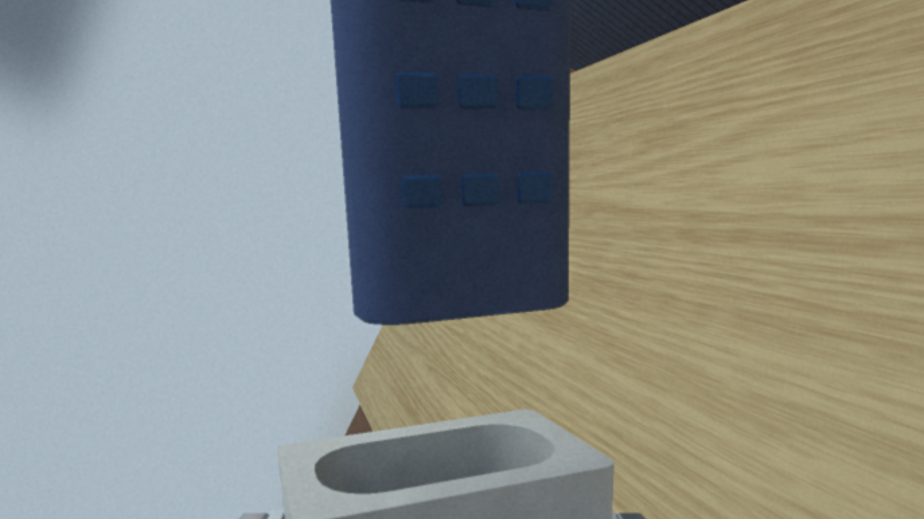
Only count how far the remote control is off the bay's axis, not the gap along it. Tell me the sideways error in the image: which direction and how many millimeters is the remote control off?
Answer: Right, 4.9 mm

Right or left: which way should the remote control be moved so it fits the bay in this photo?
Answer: left

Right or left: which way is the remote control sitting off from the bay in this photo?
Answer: right

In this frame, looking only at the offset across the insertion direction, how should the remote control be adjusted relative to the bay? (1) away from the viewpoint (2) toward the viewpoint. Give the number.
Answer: 2

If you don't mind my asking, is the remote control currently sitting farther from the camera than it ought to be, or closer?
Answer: farther

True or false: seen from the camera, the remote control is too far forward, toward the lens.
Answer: False
